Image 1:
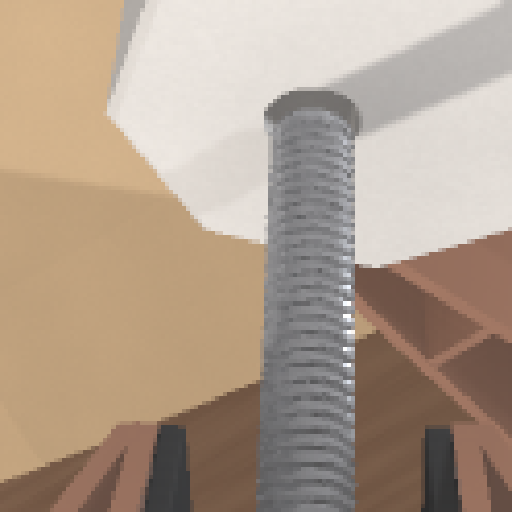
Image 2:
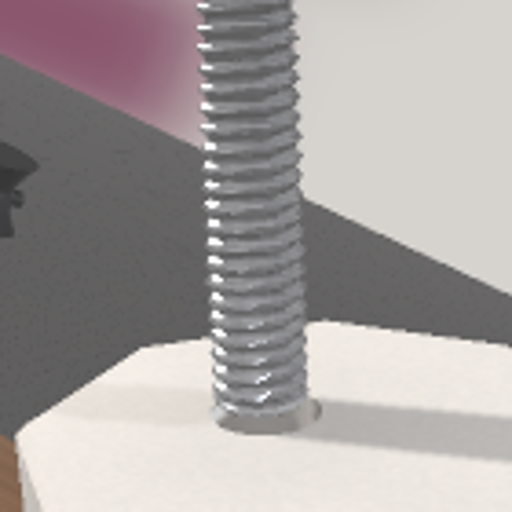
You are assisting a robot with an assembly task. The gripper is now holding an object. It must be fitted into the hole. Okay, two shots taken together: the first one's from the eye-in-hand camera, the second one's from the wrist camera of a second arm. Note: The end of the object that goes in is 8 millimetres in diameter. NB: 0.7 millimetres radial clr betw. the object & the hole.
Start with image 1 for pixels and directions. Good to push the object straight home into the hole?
Yes. It's lined up and straight, so push it straight in.
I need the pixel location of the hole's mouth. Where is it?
[312, 122]
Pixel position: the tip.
[312, 134]
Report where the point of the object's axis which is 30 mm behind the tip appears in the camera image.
[307, 407]
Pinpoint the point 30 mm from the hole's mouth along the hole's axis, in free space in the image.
[307, 389]
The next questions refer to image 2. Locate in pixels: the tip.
[261, 398]
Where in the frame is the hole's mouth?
[266, 411]
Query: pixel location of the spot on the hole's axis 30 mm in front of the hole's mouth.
[255, 50]
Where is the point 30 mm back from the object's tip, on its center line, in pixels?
[247, 35]
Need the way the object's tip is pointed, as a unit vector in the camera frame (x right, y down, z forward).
[0.01, 0.96, 0.27]
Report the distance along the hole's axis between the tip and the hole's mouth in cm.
0.13 cm
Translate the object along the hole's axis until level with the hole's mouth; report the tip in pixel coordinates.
[261, 412]
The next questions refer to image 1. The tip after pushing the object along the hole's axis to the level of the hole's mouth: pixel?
[312, 125]
